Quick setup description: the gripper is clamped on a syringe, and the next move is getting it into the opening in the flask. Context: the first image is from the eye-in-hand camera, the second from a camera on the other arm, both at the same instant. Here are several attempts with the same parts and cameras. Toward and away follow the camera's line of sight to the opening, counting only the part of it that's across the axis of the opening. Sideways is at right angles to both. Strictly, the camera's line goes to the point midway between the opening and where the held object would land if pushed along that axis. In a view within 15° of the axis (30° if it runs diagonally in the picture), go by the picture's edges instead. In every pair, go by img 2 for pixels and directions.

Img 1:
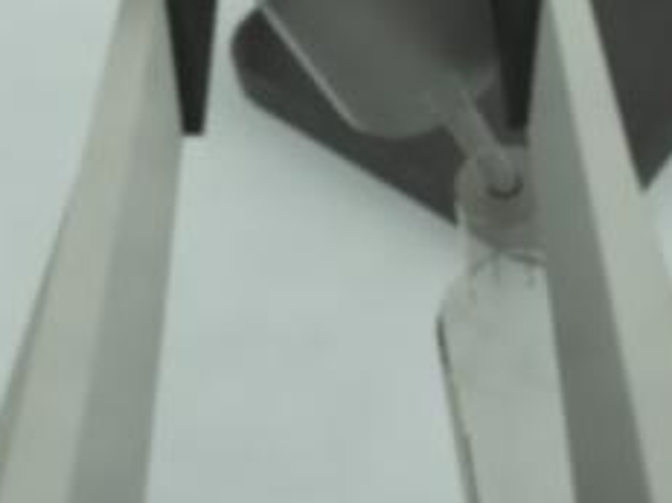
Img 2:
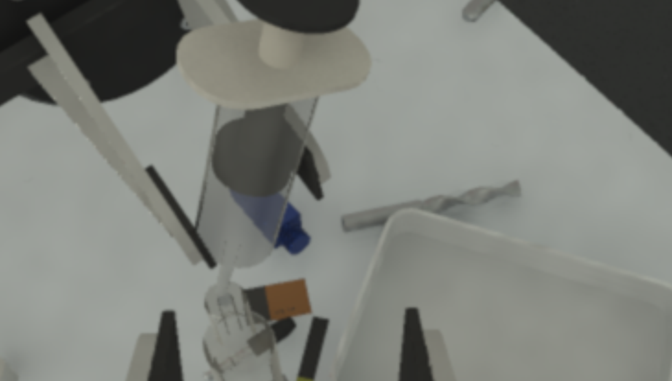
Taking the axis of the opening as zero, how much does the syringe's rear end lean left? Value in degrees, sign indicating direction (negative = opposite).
-18

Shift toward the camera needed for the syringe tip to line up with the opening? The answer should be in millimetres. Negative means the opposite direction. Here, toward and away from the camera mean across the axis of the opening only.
1
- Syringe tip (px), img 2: (221, 291)
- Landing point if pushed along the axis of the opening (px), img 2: (222, 295)

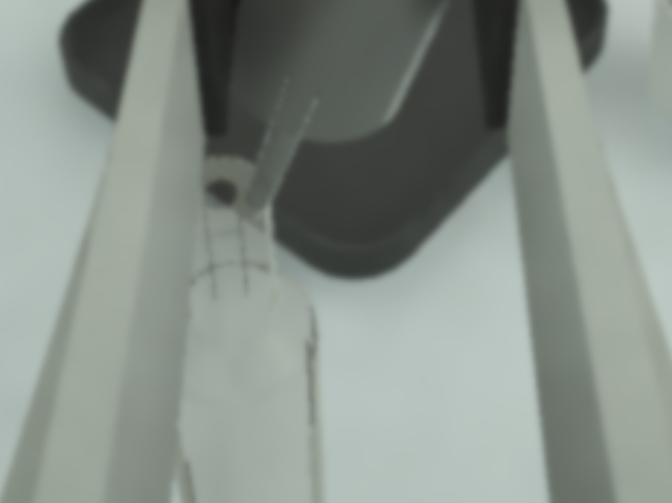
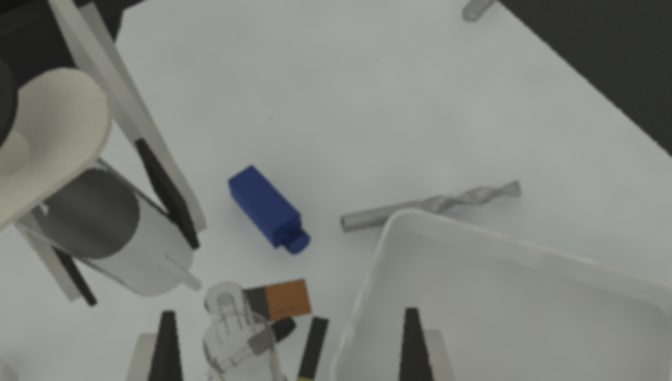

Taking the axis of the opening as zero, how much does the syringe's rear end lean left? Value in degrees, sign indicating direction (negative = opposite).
17

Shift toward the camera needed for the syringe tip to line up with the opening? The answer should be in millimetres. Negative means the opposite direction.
4
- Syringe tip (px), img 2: (196, 285)
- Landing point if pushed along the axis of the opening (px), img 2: (200, 294)

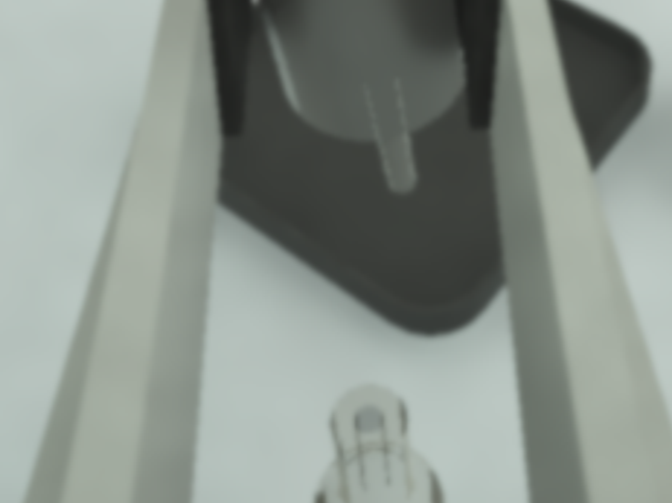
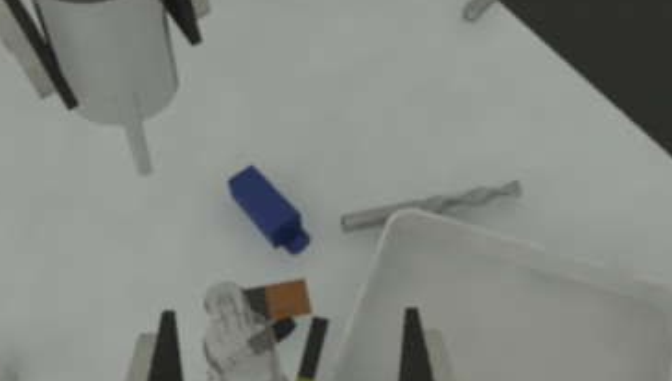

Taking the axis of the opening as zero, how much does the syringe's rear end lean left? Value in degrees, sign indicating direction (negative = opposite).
-4
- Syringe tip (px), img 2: (144, 170)
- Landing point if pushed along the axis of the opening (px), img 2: (196, 304)

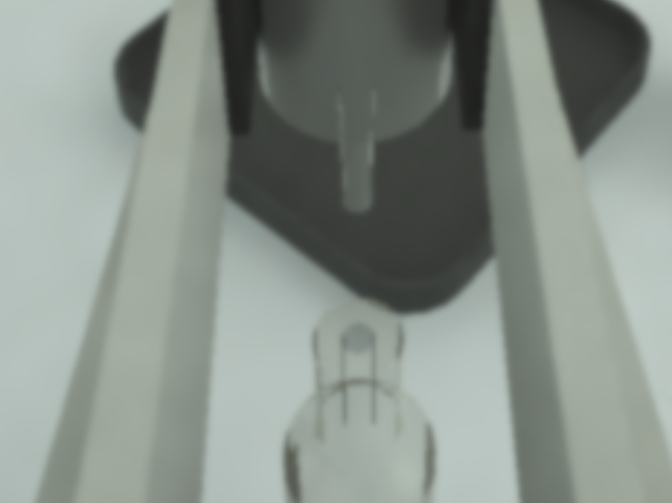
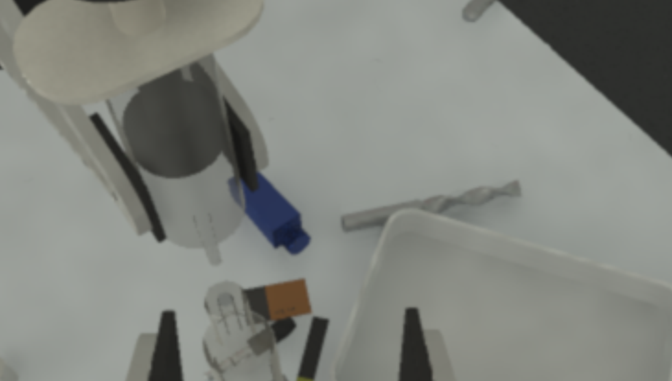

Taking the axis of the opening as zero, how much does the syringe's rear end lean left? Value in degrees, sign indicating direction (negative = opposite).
0

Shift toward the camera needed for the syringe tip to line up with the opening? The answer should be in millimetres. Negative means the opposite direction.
-2
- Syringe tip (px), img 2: (215, 260)
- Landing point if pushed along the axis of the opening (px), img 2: (229, 306)

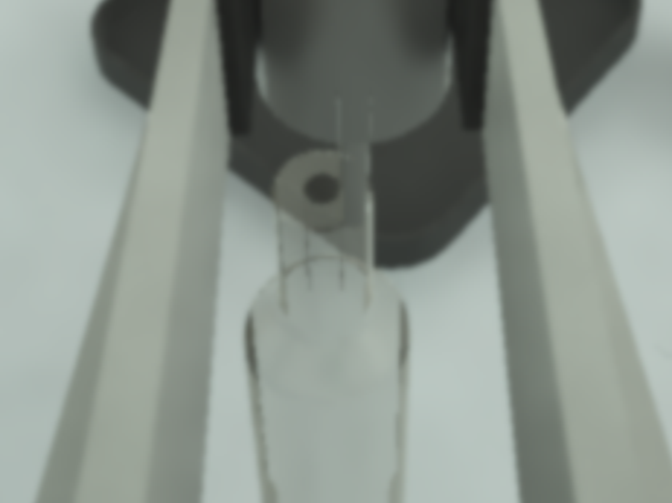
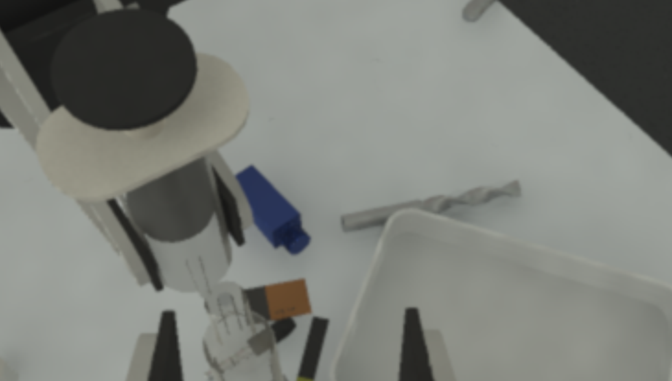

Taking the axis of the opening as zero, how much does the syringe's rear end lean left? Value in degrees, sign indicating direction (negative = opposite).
0

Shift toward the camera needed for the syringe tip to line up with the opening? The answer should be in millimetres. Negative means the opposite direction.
3
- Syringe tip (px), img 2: (205, 293)
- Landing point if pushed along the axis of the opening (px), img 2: (205, 294)

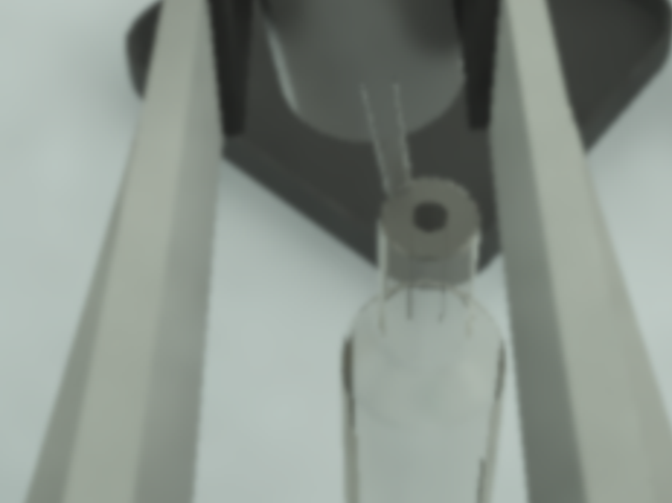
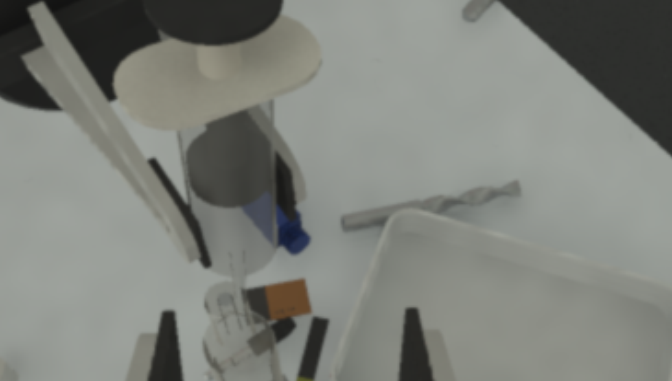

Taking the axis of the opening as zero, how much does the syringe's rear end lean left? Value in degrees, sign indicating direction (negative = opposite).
-6

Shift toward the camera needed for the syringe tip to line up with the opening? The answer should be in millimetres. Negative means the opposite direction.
-2
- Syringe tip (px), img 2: (241, 296)
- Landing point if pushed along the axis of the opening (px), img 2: (241, 300)
